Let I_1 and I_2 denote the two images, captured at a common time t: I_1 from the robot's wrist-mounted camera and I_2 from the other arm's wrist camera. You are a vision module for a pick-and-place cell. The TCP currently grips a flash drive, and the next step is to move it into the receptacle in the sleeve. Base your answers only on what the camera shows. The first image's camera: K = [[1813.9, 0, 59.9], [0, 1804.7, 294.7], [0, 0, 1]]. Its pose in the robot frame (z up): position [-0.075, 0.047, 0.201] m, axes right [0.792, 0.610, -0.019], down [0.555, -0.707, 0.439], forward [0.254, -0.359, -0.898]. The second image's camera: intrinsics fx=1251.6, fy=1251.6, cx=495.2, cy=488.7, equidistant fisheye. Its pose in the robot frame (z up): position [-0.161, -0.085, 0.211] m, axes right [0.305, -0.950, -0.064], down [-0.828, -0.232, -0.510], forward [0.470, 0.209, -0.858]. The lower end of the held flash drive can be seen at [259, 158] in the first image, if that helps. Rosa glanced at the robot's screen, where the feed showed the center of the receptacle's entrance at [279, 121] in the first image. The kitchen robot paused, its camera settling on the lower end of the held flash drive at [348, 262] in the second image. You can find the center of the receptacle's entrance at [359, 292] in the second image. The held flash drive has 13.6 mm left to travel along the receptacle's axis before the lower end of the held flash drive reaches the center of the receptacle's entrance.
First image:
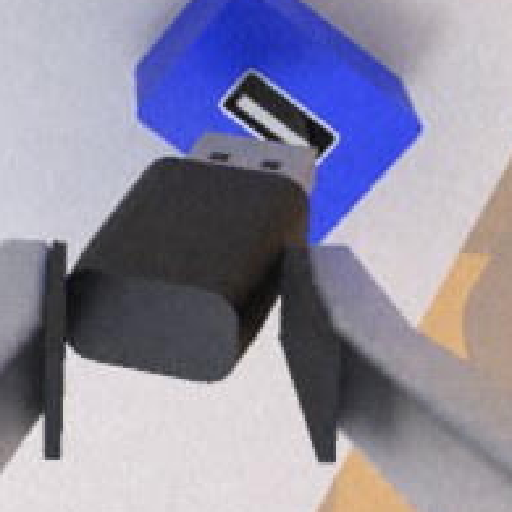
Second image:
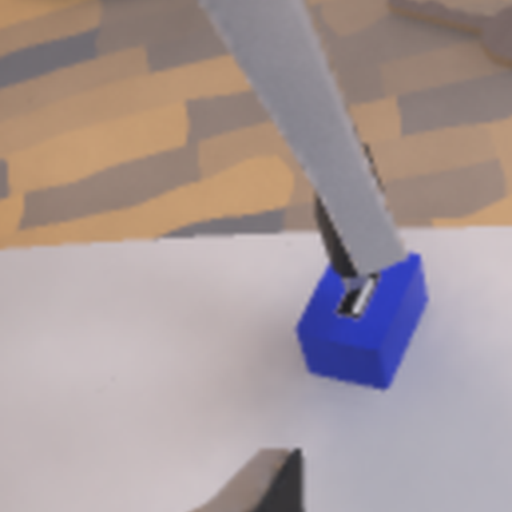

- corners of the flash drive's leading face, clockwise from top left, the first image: [204, 129], [318, 147], [315, 186], [202, 168]
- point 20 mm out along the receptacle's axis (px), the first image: [297, 191]
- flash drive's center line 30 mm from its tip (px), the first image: [168, 294]
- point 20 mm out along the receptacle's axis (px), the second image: [343, 227]
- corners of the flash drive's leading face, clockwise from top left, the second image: [328, 239], [350, 233], [367, 286], [345, 292]
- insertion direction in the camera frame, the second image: [0.06, 0.51, 0.86]
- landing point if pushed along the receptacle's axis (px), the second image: [358, 305]
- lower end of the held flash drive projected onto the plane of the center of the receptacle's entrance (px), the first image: [249, 112]
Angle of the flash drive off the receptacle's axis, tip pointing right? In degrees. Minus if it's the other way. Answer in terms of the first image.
20
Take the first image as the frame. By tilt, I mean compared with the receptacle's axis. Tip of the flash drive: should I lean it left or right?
Left.
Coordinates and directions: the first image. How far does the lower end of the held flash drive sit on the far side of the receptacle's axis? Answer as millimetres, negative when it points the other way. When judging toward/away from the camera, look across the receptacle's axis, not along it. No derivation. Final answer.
-2
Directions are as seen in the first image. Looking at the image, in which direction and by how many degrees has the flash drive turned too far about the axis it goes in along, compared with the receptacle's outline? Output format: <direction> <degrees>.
counterclockwise 37
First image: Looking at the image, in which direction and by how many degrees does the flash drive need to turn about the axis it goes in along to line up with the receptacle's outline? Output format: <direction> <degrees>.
clockwise 37
